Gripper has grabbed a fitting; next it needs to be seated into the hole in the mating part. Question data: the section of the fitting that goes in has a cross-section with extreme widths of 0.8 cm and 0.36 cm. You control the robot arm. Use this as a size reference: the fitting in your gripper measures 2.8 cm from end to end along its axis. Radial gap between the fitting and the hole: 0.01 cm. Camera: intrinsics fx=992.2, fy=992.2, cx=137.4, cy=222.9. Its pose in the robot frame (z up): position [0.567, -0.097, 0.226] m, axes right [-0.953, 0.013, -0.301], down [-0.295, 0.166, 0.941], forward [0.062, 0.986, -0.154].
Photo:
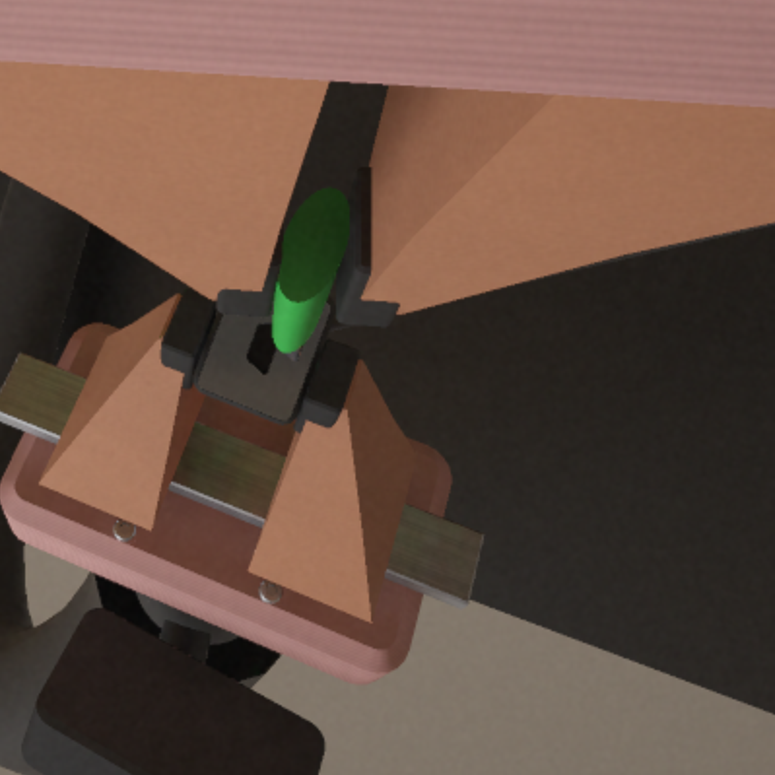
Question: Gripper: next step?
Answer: Tilt the fitting's rear end 3 degrees left and 19 degrees down in the image, pivoting on its leading end. Shift the fitting 4.0 mm left and 2.4 mm down in the image. Then slide it straight in.
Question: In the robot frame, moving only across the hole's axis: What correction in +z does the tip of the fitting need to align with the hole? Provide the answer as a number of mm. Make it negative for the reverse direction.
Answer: +3.4
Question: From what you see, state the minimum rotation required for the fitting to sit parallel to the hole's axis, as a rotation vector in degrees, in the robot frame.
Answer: [-19, -2, -2]
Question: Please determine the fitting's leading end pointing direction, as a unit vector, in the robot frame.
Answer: [-0.13, 0.96, 0.24]
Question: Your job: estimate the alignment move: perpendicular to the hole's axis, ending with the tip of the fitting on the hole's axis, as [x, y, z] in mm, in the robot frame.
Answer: [3.1, 0.6, 3.4]
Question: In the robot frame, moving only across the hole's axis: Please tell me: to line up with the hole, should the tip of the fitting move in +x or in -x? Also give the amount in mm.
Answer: +x, 3.1 mm
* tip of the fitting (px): (294, 330)
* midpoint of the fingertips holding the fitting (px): (304, 272)
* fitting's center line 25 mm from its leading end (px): (311, 254)
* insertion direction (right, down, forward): [0.13, 0.10, 0.99]
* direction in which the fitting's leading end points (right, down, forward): [0.07, 0.42, 0.90]
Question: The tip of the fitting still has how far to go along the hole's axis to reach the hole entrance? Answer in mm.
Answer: Can't tell exactly when looking along the axis: roughly 15 to 32 mm. A look from the side would help.
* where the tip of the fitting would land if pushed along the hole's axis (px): (289, 330)
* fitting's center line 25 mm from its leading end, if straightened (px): (300, 331)
